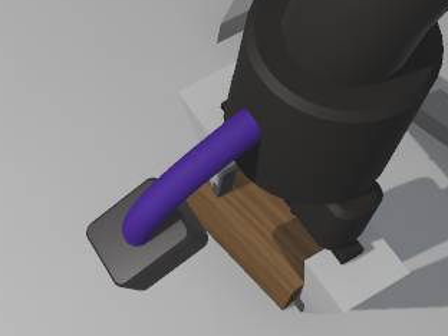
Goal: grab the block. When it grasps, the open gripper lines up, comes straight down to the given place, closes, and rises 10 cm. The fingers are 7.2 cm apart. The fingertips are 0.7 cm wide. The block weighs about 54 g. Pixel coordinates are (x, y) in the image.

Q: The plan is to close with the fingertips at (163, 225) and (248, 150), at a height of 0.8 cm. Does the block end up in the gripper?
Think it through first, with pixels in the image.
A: Way in: clear.
The fingers overlap it by 2.1 cm from their tips.
Width at the pads: 3.6 cm
Once gripped, the pads press on it head-on.
Weight: about 54 g
Center of mass: (257, 228), 4.1 cm horizontally from the middle of where it's gripped
The pads can hold that.
Answer: Yes
